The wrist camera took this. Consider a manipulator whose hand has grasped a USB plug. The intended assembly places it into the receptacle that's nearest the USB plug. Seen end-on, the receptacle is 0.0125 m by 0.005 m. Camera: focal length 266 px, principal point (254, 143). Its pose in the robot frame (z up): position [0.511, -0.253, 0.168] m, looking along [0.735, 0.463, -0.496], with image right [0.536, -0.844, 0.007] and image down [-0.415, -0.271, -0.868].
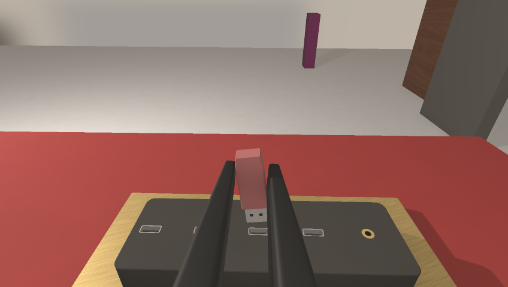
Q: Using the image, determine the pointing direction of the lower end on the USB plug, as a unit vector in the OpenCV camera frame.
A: [0.11, 0.87, 0.48]

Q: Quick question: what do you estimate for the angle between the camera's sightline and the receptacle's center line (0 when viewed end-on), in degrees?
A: 42°

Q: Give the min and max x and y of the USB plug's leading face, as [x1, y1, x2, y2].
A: [246, 215, 267, 223]

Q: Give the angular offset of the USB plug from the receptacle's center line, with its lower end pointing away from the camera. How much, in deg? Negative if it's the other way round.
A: -1

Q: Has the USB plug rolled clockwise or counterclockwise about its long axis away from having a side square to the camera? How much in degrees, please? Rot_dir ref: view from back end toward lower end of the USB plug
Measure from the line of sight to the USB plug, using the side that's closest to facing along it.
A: Clockwise, 7°

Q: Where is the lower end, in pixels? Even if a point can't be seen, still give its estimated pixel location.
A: (257, 219)

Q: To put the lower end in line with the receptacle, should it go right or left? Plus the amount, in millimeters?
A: Right, 1.0 mm

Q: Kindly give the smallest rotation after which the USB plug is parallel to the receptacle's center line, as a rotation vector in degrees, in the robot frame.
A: [6, 3, 0]

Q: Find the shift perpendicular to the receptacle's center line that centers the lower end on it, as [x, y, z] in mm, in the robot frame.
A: [10.6, 5.2, 0.0]

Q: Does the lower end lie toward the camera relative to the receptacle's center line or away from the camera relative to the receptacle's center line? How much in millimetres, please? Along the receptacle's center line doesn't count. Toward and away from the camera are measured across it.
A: Toward, 11.7 mm

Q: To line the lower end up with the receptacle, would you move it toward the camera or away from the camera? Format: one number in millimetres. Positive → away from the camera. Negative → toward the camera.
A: 11.7

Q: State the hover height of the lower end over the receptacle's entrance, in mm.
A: 22.8 mm

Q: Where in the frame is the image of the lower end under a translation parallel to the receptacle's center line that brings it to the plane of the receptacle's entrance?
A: (256, 246)

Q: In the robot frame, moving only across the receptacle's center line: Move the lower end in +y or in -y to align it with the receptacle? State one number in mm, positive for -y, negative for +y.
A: -5.2

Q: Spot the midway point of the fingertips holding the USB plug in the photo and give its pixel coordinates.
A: (251, 174)

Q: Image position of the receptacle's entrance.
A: (258, 231)

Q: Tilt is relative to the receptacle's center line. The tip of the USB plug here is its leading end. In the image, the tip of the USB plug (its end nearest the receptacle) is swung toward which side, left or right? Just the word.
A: right

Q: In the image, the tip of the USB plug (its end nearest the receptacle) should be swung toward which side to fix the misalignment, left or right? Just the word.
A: left

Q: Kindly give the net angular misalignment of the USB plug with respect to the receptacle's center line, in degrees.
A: 7°
